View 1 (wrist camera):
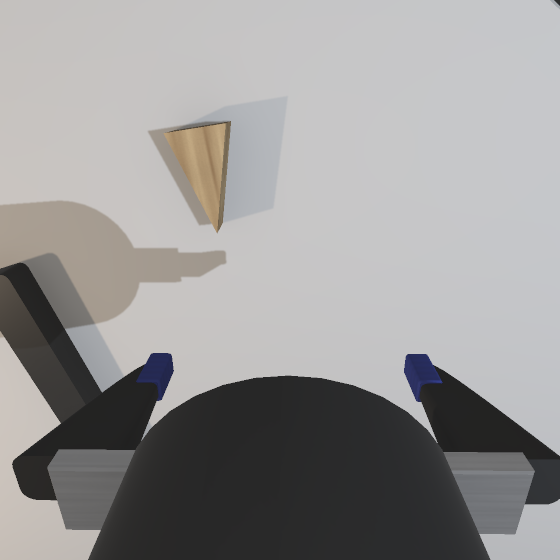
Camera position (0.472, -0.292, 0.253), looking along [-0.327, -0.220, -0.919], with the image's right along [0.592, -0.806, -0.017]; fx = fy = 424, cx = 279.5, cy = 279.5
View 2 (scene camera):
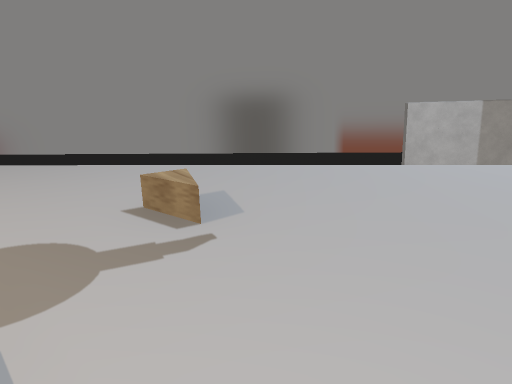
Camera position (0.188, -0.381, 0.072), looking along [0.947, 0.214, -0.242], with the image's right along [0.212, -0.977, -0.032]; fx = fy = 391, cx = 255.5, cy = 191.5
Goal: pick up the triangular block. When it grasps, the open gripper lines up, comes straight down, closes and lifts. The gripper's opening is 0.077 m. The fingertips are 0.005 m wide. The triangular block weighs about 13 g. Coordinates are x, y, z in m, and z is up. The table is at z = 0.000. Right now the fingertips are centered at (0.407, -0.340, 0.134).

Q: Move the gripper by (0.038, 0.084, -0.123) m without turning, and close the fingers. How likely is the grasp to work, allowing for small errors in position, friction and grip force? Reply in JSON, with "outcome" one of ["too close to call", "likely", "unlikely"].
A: {"outcome": "unlikely"}

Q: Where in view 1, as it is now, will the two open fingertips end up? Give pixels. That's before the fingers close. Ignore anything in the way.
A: (130, 100) and (275, 99)

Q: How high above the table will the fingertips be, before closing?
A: 0.011 m

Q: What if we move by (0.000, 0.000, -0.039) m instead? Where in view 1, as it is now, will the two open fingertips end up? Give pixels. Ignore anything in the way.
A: (196, 308) and (380, 308)
